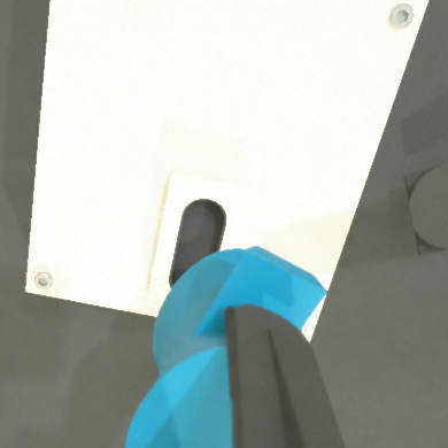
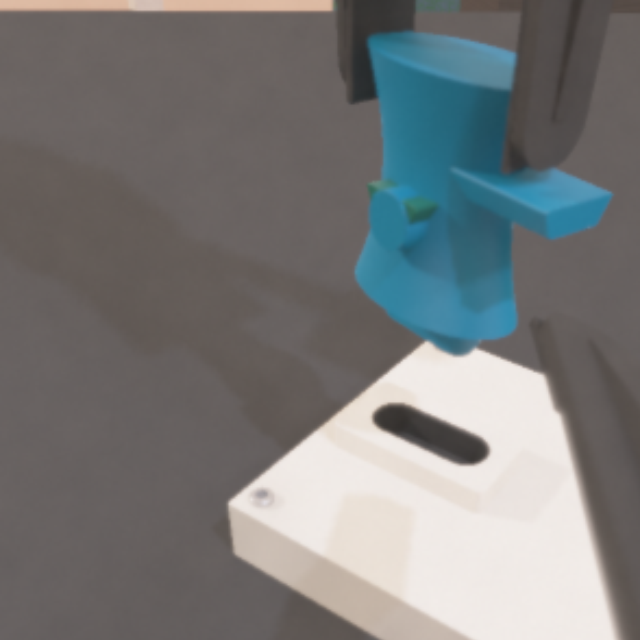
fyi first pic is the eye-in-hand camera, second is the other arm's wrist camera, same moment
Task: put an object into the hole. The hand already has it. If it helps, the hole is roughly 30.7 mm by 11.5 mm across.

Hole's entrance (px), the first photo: x=197, y=251
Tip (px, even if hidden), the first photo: x=215, y=305
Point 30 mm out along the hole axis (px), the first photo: x=194, y=297
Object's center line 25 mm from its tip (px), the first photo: x=210, y=356
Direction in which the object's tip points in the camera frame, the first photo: [0.09, -0.50, 0.86]
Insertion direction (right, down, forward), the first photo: [0.05, -0.52, 0.86]
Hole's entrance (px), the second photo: x=430, y=432
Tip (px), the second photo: x=428, y=330
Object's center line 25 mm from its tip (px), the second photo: x=443, y=218
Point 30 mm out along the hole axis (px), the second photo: x=441, y=328
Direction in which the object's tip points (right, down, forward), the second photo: [-0.09, 0.76, 0.64]
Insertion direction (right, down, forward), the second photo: [-0.06, 0.74, 0.66]
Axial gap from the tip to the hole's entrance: 32.0 mm
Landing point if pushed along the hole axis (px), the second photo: x=418, y=443
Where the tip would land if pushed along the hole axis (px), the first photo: x=214, y=254

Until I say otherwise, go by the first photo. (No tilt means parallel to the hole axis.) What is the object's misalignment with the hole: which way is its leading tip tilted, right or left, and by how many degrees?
Right, 2 degrees

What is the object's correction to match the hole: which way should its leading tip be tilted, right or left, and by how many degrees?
Left, 2 degrees

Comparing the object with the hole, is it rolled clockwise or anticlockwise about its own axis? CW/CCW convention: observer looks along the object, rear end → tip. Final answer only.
Clockwise

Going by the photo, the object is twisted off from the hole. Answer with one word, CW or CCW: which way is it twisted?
CW

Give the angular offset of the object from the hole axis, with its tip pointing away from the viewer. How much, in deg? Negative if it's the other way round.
+1

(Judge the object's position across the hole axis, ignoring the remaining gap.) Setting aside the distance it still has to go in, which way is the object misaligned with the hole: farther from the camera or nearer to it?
Farther

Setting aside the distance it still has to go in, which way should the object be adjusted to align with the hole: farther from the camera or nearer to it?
Nearer
